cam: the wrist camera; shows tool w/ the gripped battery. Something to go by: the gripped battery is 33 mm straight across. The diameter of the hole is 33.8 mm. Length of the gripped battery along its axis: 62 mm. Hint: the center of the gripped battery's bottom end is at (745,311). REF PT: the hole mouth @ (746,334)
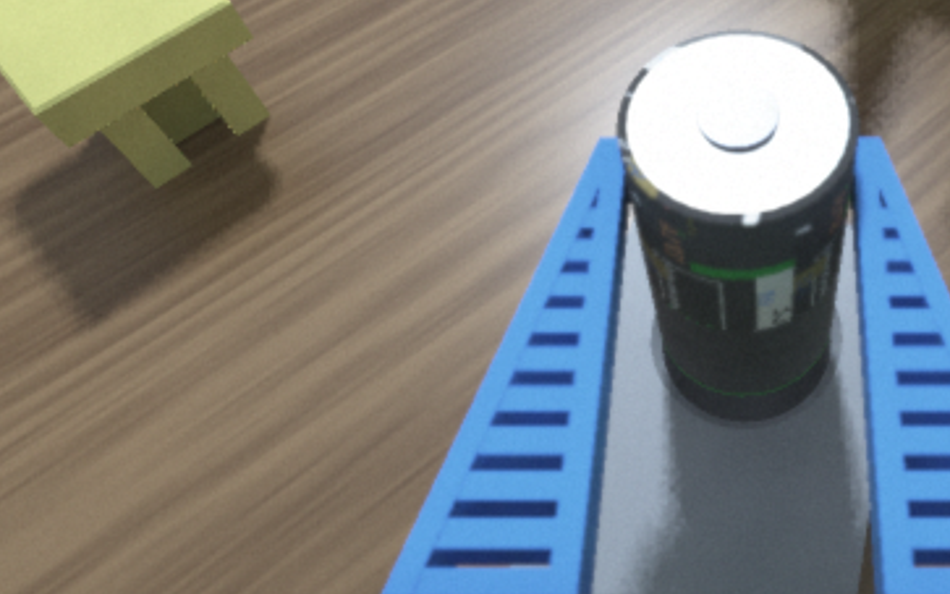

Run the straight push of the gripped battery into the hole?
Yes. It's lined up and straight, so slide it straight in.
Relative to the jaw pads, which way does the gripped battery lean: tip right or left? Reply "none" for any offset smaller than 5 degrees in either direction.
none
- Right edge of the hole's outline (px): (831,330)
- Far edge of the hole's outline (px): (743,258)
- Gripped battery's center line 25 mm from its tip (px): (743,247)
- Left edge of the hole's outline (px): (661,337)
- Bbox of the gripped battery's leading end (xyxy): [659, 236, 832, 396]
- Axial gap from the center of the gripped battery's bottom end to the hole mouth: 9.2 mm
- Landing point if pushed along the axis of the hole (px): (746,332)
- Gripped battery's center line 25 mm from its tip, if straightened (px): (743,246)
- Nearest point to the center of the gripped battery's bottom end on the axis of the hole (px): (745,313)
